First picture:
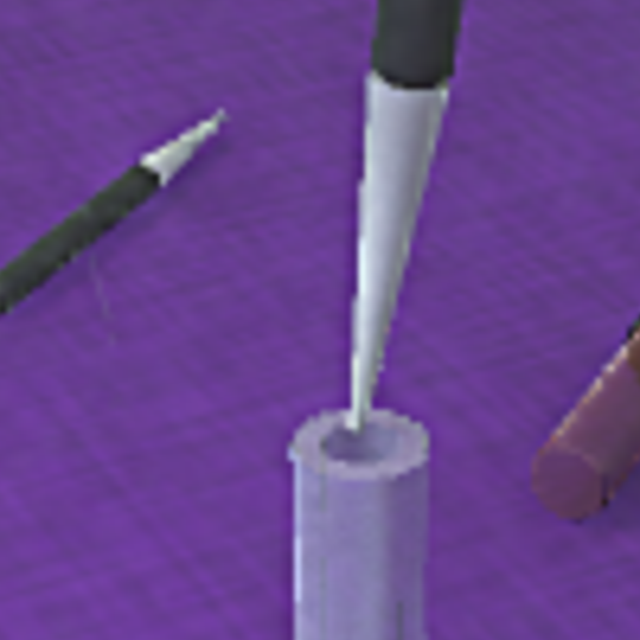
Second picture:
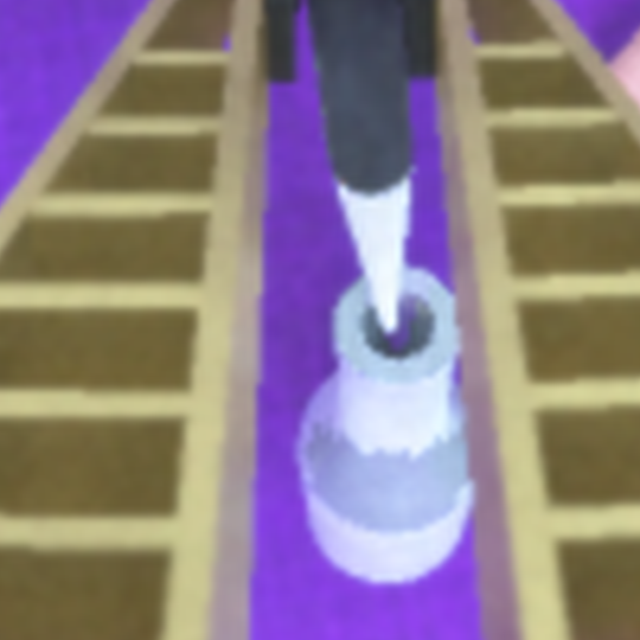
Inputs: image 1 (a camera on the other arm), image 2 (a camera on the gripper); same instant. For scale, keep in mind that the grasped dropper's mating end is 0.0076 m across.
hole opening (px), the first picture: (360, 443)
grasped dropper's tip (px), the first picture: (357, 427)
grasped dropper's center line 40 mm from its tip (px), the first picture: (415, 37)
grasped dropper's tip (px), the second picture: (388, 322)
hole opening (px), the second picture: (397, 324)
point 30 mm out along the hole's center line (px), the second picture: (402, 241)
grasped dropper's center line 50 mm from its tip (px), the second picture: (362, 81)
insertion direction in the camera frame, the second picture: [0.00, 0.49, 0.87]
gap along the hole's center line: 1 mm
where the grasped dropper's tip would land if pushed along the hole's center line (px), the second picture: (388, 325)
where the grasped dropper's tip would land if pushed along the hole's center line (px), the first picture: (357, 438)
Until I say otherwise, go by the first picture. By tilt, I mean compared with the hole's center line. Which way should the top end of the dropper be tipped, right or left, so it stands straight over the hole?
It should be tipped left.
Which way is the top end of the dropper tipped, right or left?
It's tipped right.
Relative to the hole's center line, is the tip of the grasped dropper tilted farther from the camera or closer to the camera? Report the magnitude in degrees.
closer, 6°
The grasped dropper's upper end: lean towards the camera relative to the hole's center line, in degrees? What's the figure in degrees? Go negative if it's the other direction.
-6
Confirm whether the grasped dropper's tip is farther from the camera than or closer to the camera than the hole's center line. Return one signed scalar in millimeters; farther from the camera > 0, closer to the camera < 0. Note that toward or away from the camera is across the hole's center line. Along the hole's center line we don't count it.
1
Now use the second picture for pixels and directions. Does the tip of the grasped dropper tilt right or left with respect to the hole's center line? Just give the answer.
right
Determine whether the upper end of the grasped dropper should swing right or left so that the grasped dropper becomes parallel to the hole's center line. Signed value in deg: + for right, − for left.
4
